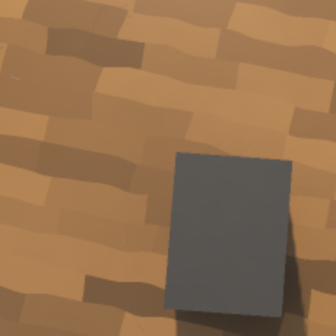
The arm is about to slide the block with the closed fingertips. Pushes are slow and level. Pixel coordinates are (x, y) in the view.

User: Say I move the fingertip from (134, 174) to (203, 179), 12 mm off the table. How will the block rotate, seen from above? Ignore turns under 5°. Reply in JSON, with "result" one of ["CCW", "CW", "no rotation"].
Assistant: {"result": "CW"}

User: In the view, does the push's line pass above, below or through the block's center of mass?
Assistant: Above it

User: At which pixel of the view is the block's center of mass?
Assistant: (229, 238)

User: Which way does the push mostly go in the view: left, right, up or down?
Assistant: right
